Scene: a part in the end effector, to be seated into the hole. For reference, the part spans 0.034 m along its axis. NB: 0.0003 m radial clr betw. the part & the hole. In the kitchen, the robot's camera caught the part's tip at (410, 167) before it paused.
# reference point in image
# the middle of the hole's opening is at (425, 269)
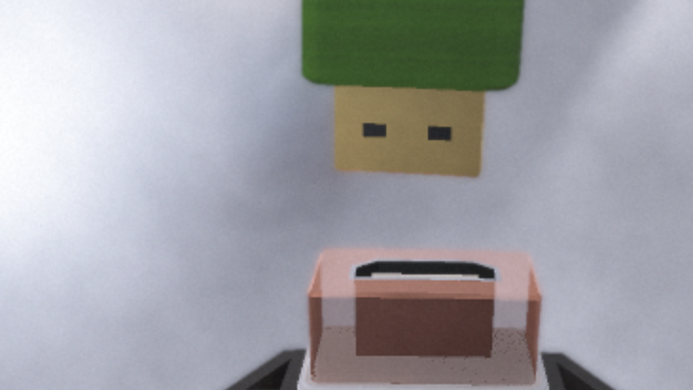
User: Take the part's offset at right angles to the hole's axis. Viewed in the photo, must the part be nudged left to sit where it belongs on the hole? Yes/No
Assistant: No
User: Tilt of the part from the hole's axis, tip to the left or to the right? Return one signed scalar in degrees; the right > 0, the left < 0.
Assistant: 0
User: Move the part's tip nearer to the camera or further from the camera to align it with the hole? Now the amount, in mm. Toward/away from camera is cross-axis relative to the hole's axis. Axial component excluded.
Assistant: further, 3 mm
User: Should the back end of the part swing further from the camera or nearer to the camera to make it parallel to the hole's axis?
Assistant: further
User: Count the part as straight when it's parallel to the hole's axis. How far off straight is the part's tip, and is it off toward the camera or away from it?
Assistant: 3°, away from the camera
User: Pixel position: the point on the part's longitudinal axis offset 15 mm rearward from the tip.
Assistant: (413, 16)
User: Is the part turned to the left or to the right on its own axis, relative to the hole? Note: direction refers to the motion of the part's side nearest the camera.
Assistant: left
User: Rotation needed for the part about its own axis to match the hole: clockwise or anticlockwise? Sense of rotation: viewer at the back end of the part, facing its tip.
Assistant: anticlockwise
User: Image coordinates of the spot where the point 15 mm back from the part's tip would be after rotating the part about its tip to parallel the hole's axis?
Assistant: (414, 16)
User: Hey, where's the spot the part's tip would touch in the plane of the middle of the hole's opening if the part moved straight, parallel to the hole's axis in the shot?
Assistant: (408, 279)
